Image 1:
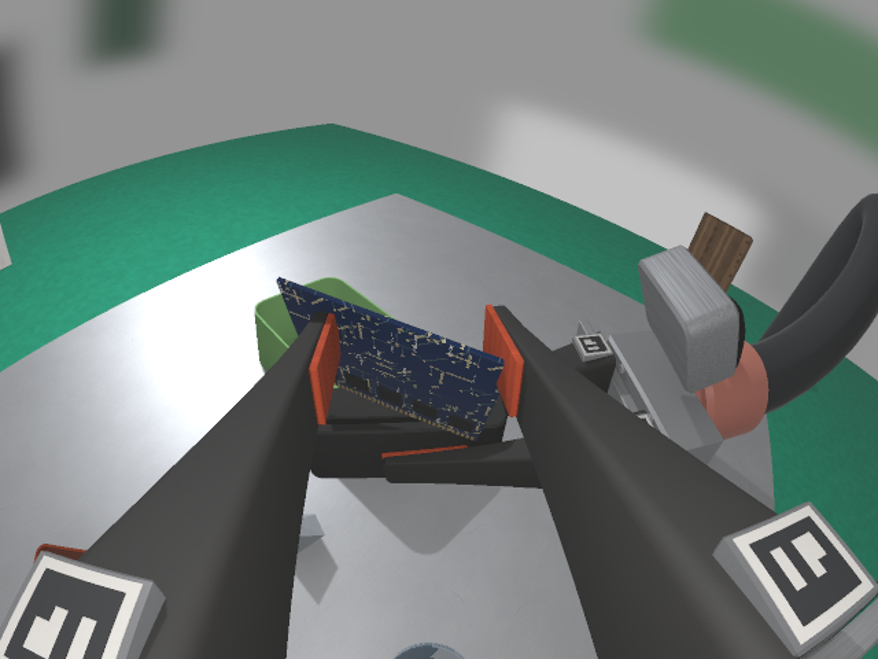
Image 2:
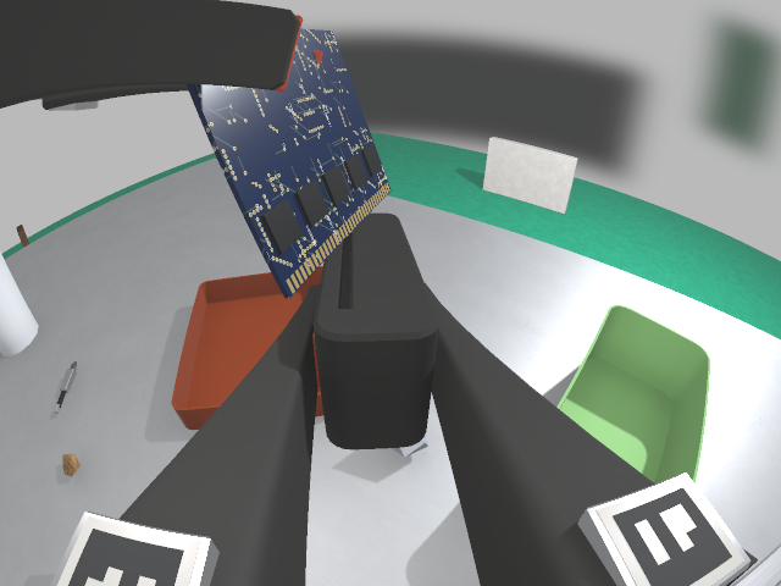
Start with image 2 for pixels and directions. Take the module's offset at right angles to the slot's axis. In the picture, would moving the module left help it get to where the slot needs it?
Yes
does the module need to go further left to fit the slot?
yes
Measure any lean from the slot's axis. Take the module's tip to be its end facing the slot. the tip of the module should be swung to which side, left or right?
left
